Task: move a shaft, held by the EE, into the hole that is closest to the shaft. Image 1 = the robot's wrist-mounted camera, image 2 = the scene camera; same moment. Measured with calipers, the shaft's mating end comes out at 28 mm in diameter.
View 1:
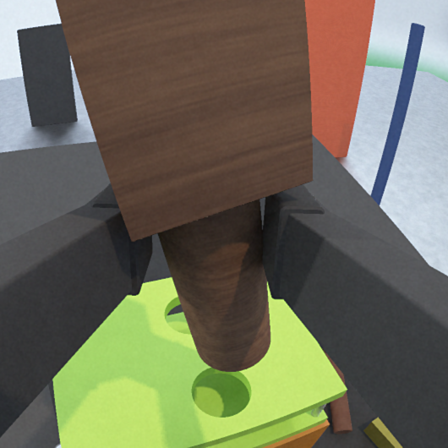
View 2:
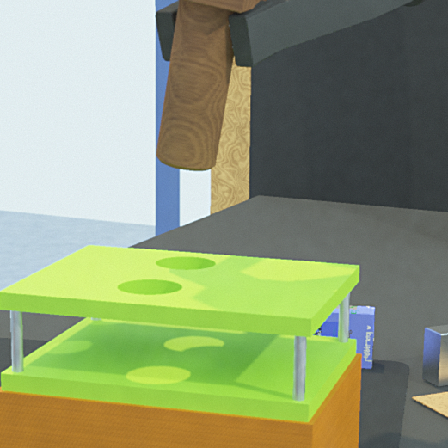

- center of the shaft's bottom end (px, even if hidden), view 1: (233, 342)
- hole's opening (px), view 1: (221, 390)
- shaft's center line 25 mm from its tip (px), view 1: (225, 301)
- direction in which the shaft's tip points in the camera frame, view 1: [0.15, 0.80, 0.58]
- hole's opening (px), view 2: (185, 263)
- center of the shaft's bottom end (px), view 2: (185, 163)
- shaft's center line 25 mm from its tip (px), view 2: (193, 110)
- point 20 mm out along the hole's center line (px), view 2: (185, 220)
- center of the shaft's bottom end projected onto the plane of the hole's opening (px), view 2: (184, 261)
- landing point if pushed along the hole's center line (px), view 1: (226, 395)
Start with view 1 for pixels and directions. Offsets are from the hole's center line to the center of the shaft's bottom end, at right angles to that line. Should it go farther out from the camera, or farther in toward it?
Farther out from the camera, 2.0 mm.
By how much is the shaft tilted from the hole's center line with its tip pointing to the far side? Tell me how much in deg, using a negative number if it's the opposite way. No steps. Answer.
2
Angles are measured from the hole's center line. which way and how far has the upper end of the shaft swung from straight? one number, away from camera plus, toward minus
-2°
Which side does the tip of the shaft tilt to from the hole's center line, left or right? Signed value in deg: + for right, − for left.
10
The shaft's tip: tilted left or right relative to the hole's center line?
right
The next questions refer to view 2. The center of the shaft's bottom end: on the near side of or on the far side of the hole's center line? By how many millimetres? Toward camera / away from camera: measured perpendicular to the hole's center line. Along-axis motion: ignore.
far side, 3.2 mm
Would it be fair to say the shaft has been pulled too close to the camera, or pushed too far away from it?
pushed
